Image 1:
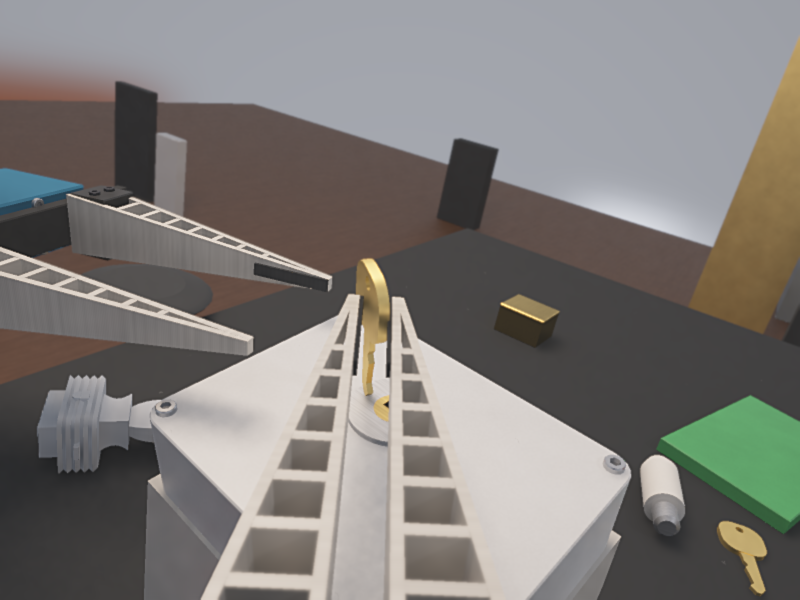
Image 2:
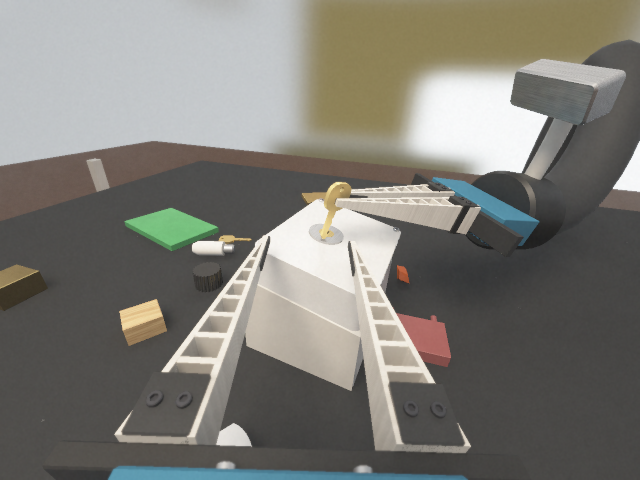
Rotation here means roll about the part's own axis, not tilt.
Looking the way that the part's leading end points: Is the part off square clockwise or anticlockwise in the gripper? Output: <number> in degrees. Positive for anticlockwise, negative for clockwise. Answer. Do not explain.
+19
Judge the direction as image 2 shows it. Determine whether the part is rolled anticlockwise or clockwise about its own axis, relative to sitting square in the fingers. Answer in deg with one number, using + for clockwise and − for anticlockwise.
-19
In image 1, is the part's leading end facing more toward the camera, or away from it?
Away
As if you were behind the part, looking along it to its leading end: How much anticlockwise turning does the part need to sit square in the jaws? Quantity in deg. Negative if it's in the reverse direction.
-19
